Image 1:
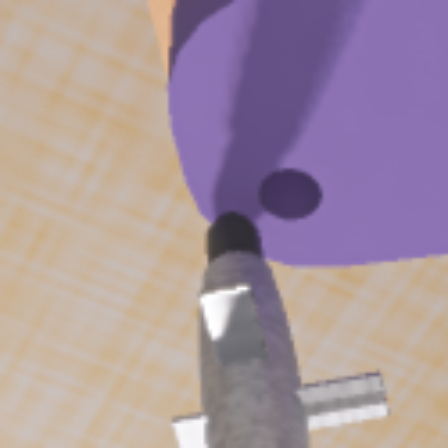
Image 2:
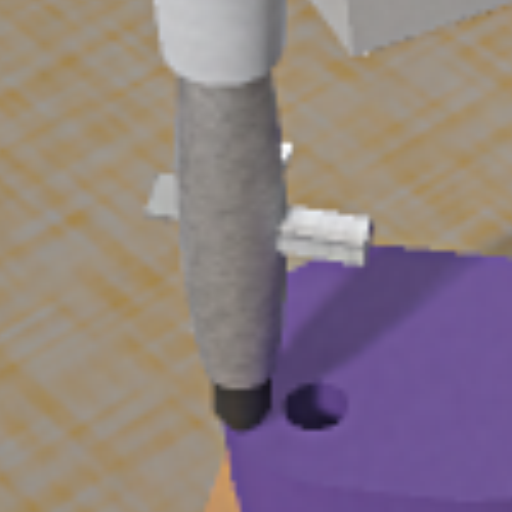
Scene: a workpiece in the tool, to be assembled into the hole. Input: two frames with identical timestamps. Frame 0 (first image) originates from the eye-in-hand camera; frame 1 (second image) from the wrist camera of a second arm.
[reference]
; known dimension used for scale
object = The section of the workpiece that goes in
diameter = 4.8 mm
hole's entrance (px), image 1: [290, 194]
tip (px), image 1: [231, 226]
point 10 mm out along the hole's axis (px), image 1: [291, 272]
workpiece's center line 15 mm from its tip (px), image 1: [246, 346]
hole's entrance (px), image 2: [315, 406]
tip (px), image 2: [242, 417]
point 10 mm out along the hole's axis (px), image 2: [304, 318]
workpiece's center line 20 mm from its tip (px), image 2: [233, 245]
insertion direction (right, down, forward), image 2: [0.02, 0.72, 0.70]
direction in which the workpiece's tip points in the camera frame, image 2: [-0.05, 0.68, 0.73]
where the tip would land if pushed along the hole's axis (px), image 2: [243, 419]
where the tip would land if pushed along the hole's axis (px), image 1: [231, 224]
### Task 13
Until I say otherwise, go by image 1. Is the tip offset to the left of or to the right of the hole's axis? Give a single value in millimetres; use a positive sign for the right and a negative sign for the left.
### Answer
-5.0
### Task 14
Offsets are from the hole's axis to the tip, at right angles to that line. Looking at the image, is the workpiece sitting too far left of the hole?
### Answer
Yes
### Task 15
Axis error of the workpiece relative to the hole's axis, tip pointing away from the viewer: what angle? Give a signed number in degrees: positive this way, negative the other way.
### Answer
-1
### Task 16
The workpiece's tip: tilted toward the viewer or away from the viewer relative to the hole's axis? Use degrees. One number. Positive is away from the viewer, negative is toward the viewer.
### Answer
-1
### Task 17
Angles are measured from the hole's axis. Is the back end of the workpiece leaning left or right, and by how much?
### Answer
Right, 5°
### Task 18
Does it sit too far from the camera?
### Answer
Yes.
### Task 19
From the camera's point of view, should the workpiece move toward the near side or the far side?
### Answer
Toward the near side.
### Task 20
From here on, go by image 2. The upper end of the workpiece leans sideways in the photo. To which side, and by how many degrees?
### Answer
Right, 4°
